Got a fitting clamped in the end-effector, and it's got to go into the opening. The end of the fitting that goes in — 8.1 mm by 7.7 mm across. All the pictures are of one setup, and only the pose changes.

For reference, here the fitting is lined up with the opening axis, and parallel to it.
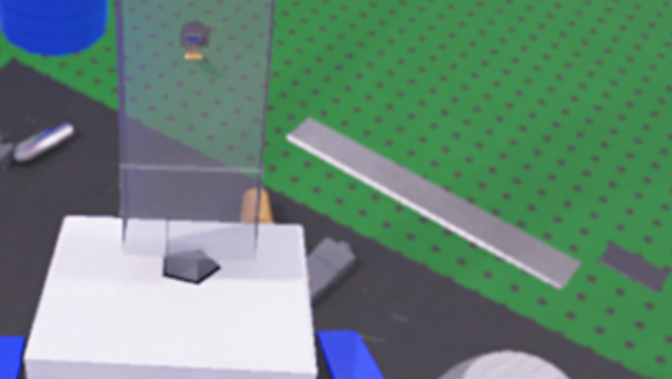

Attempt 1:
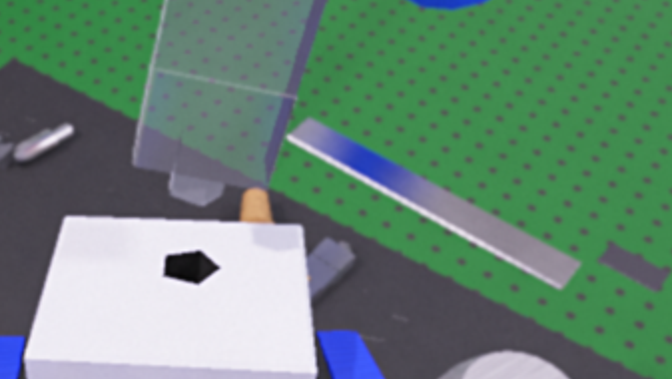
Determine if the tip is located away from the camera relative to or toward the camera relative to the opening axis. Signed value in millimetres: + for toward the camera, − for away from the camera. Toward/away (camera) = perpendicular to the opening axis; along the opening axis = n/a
-4
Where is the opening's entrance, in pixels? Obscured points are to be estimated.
[189, 266]
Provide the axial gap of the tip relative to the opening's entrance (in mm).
11 mm

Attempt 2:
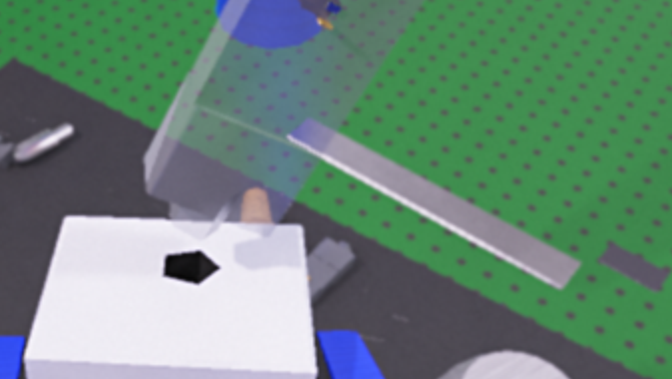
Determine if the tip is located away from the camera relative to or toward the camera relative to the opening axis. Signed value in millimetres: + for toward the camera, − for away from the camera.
0
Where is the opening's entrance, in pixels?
[189, 266]
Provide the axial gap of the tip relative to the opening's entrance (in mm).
8 mm

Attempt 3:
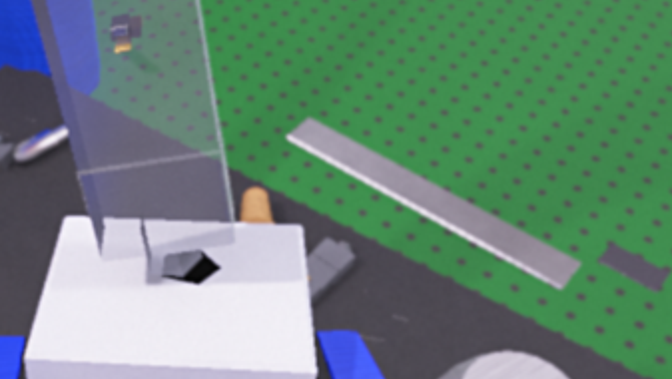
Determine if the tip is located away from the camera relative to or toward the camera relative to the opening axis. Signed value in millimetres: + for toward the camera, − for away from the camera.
2
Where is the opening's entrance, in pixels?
[189, 266]
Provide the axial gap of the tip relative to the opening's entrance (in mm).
2 mm

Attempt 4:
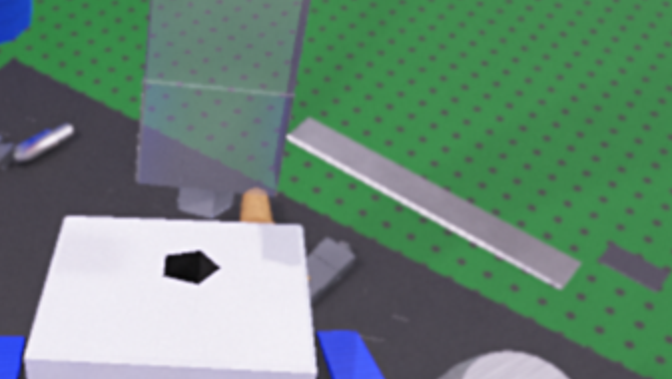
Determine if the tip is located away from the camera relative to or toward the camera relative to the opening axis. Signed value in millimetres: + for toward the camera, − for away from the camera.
0
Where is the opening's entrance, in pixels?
[189, 266]
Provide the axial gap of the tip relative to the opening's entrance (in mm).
11 mm

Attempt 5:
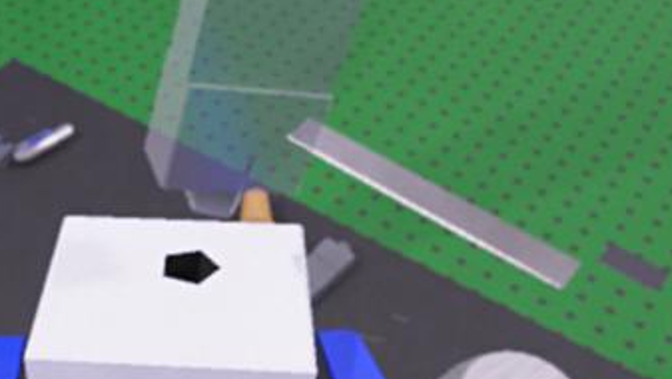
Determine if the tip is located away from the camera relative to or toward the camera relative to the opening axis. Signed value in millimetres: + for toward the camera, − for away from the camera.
4
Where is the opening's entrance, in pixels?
[189, 266]
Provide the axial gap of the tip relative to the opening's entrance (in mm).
14 mm

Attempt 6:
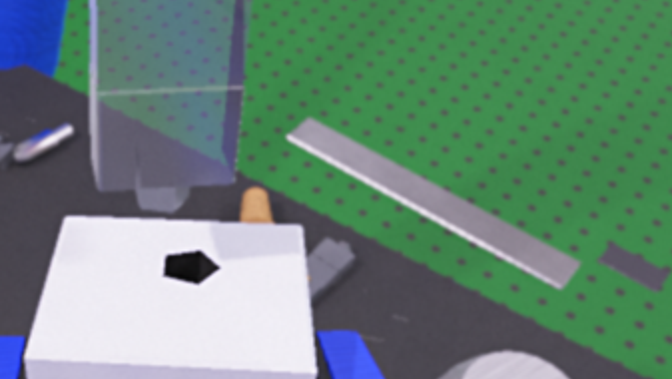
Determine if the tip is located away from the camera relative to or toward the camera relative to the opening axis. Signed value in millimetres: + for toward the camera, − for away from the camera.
-2
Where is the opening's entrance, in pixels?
[189, 266]
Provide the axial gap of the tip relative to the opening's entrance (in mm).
11 mm

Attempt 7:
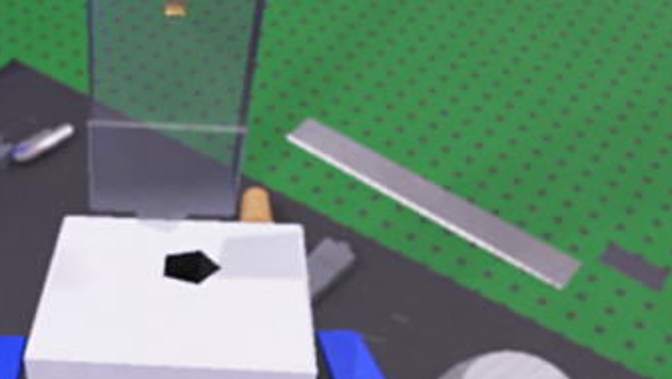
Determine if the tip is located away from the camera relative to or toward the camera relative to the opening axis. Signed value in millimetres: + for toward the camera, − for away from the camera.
3
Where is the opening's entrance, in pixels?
[189, 266]
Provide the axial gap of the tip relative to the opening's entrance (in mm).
11 mm
